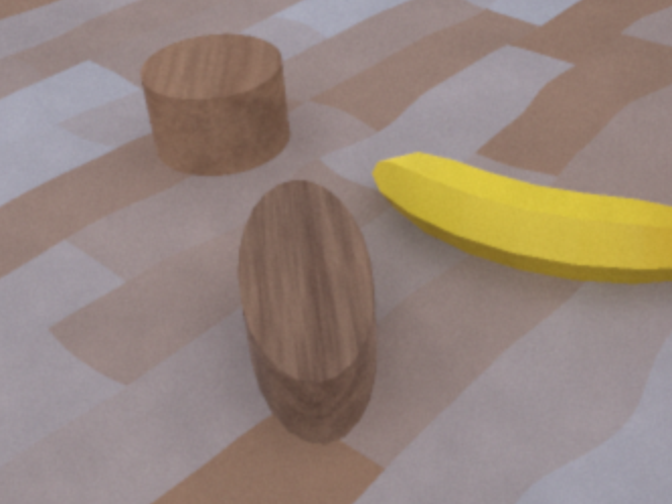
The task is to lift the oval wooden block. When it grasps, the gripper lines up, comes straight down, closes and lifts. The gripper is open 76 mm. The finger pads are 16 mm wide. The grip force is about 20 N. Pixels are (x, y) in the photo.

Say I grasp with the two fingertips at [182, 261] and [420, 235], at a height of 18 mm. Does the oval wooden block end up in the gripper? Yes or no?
Yes
